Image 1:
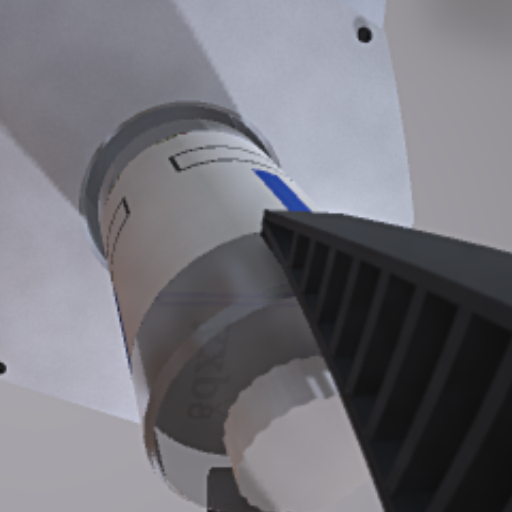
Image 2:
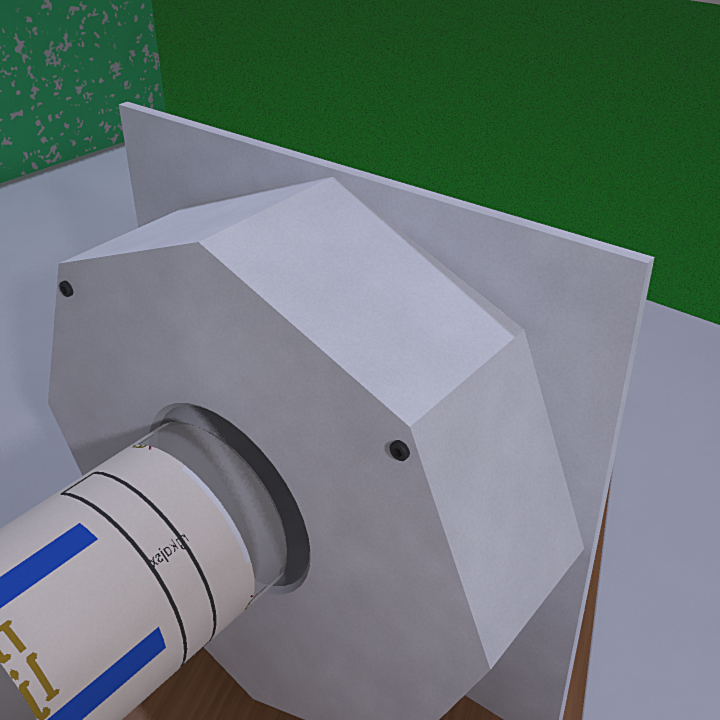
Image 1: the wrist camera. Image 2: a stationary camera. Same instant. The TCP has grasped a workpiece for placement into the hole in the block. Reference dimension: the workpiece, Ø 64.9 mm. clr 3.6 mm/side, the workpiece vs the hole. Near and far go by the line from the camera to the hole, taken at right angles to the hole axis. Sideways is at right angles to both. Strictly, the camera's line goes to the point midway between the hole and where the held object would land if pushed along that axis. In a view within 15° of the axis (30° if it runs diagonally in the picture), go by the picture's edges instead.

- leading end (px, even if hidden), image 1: (188, 205)
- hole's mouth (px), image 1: (184, 204)
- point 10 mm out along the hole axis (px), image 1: (190, 215)
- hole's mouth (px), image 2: (225, 501)
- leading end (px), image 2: (219, 503)
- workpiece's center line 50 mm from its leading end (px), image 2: (99, 594)
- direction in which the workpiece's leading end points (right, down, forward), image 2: [0.61, -0.44, 0.66]
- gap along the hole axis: 2.3 mm
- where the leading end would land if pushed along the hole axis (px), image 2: (224, 499)
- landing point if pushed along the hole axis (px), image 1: (186, 203)
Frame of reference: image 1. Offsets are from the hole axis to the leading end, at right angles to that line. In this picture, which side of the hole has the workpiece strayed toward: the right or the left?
It has strayed toward the right.
